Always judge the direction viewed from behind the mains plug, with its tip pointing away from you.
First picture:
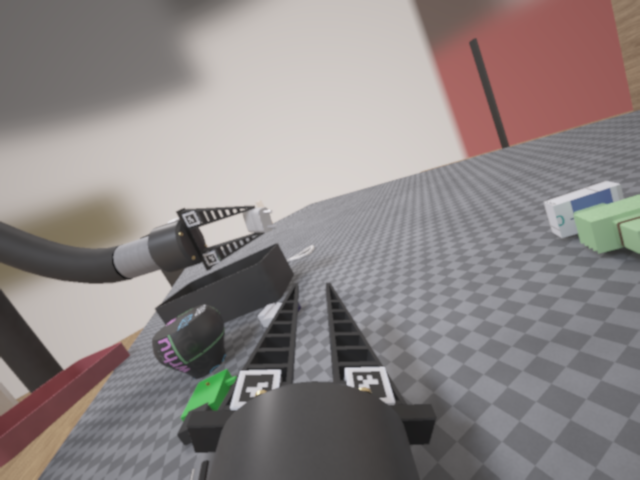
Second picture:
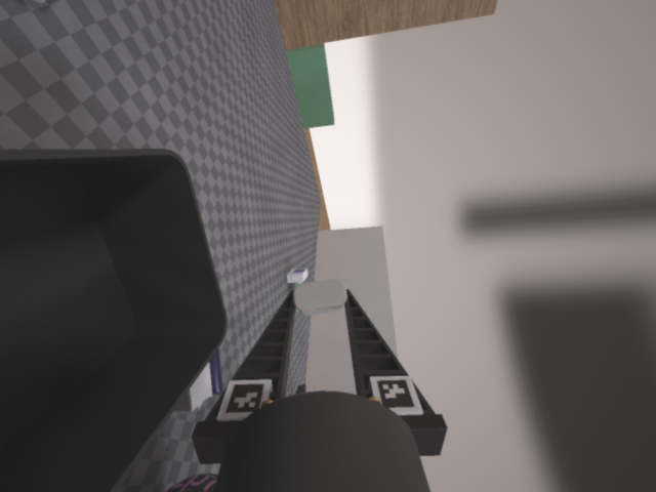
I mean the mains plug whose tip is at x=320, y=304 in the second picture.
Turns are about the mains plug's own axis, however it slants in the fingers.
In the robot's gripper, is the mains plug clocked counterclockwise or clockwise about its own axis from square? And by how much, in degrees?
Counterclockwise, 6°
